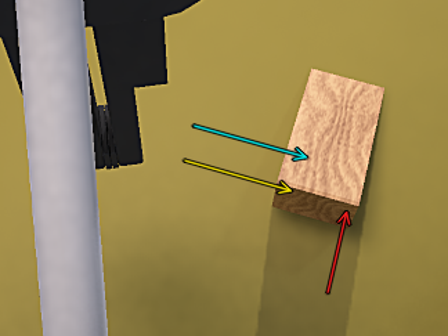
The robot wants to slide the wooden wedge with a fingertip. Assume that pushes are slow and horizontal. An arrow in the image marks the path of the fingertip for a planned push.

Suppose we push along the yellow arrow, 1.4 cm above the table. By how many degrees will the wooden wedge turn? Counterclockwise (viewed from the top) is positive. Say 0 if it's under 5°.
23

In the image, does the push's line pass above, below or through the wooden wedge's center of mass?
Below it

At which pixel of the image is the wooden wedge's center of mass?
[326, 157]

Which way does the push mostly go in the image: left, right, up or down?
right
